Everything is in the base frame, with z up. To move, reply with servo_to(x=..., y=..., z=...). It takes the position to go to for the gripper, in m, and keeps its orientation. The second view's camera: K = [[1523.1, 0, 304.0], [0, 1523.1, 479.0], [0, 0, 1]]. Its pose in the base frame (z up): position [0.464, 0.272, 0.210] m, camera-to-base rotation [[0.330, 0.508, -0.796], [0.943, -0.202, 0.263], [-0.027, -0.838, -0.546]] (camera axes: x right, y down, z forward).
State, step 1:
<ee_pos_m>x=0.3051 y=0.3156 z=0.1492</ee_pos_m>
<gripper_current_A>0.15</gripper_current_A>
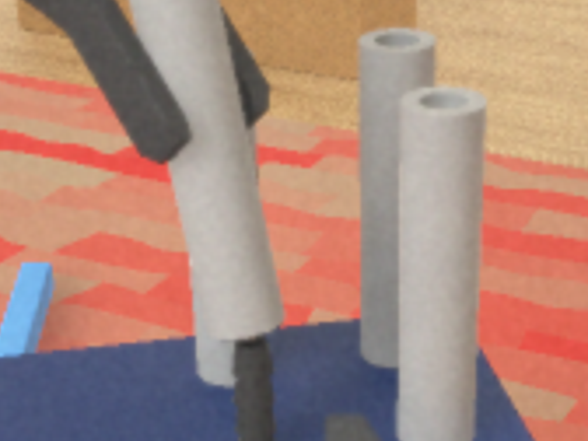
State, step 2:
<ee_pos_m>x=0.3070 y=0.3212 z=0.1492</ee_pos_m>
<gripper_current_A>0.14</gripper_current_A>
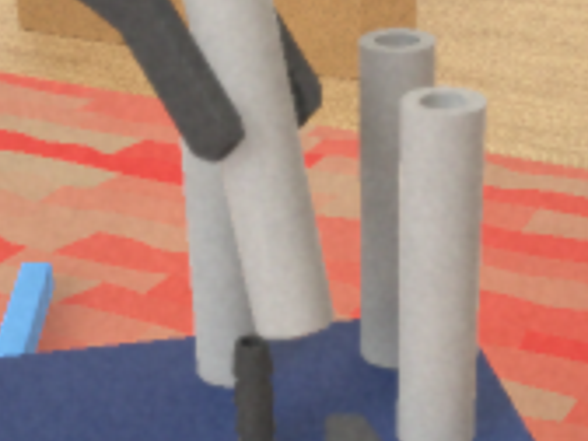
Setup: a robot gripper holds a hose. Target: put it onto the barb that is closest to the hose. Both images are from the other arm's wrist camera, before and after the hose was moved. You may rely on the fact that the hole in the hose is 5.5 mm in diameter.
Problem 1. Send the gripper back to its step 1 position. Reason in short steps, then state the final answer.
Now at x=0.3070 y=0.3212 z=0.1492
Move by x=-0.0019 y=-0.0056 z=0.0000
x: 0.3070 - 0.0019 = 0.3051
y: 0.3212 - 0.0056 = 0.3156
z: 0.1492 + 0.0000 = 0.1492
Final answer: servo_to(x=0.3051, y=0.3156, z=0.1492)

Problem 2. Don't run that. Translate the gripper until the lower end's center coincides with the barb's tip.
servo_to(x=0.3069, y=0.3156, z=0.1481)
